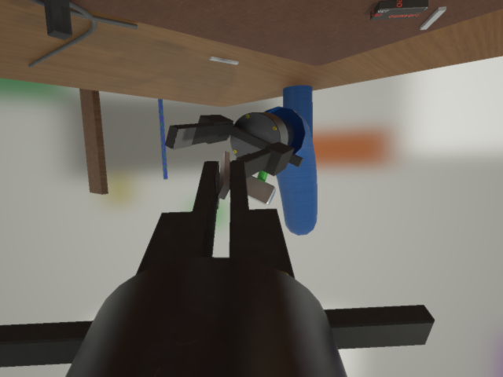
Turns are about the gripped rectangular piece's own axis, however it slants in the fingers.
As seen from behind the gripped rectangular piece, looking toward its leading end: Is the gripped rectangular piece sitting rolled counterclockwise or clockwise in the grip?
Clockwise
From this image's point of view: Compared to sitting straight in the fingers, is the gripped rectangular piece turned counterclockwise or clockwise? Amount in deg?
Clockwise, 26.0°
